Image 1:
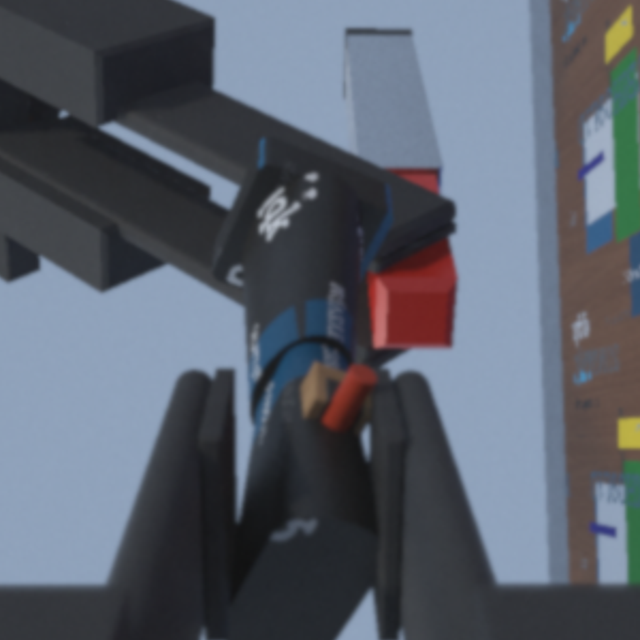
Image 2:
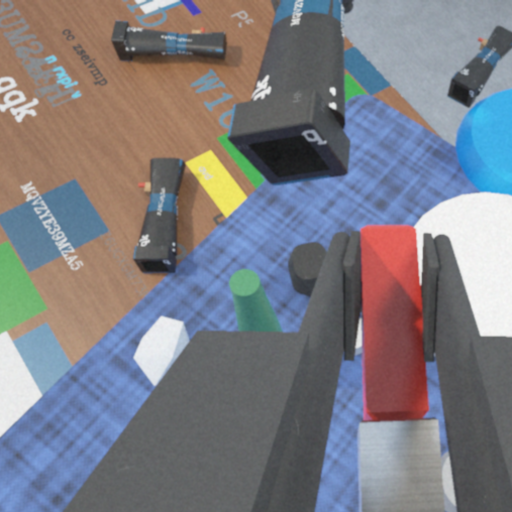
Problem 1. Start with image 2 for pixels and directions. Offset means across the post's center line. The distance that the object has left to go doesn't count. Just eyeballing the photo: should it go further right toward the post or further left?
It should go further right.

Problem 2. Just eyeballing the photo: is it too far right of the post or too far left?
It's too far left.

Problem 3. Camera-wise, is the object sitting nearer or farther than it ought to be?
nearer

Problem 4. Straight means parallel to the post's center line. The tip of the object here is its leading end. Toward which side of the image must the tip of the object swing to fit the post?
Right

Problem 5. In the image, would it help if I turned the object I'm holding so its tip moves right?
Yes
